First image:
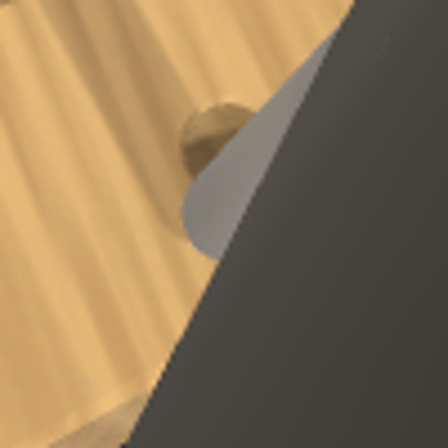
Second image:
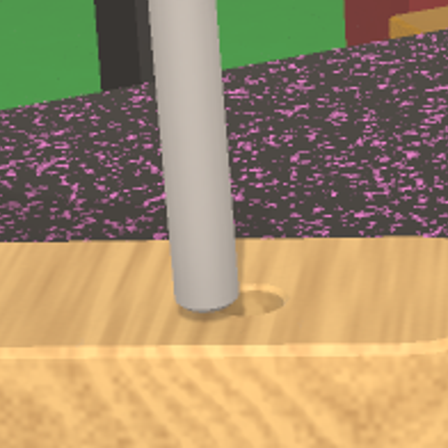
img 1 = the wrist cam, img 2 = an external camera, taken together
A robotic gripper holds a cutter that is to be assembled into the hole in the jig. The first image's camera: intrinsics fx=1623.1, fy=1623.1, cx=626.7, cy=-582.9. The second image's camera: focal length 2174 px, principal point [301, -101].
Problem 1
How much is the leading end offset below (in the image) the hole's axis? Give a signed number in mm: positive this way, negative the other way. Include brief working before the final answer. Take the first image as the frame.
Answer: Leading end at [223, 215], hole at [233, 148]
Gap along the axis ≈ 1.7 mm
Pushed straight in, it lands at [215, 225]
Its miss has a component of 79.6 px toward the bottom of the picture
Scale that way ≈ 15.3 px/mm
Offset = 79.6 / 15.3 = 5.2 mm
Answer: 5.2
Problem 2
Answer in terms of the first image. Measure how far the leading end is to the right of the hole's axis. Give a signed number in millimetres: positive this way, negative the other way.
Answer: -0.2
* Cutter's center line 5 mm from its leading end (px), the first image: [251, 187]
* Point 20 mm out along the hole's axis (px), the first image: [344, 11]
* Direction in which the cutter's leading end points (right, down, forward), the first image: [-0.50, 0.64, 0.59]
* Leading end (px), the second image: [207, 301]
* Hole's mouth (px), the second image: [249, 299]
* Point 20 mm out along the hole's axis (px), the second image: [236, 97]
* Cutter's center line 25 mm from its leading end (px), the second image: [185, 45]
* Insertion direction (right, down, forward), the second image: [0.06, 0.97, 0.23]
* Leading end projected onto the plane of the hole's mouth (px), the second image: [208, 318]
